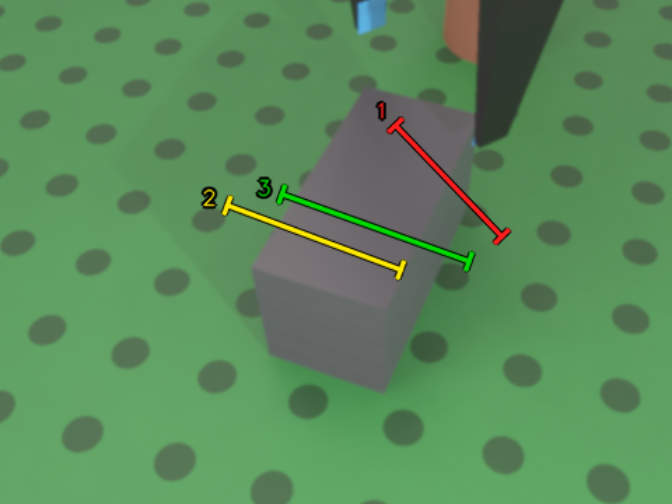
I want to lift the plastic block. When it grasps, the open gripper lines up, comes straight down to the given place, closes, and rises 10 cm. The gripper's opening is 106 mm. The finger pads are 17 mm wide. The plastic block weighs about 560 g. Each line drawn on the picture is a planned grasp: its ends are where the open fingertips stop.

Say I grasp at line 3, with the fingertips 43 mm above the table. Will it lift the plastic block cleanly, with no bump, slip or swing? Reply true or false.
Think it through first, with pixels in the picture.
Open fingertips: [282, 194] and [469, 261]
Way in: clear.
The fingers overlap it by 28 mm from their tips.
Width at the pads: 65 mm
Once gripped, the pads press on it about 5° from head-on.
Weight: about 560 g
Center of mass: [374, 234], 3 mm horizontally from the middle of where it's gripped
The pads can hold that.
Answer: true
